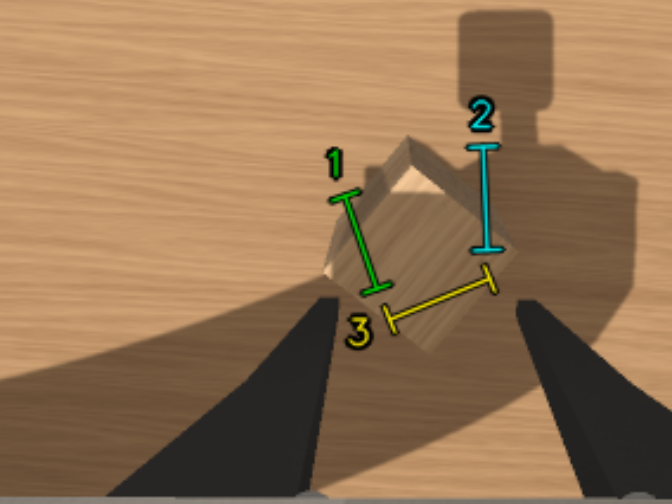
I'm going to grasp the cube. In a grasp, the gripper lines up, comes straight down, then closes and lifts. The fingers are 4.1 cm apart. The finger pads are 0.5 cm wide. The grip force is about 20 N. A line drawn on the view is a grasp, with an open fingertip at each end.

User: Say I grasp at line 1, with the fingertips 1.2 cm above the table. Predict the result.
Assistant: It slips out as the fingers close.
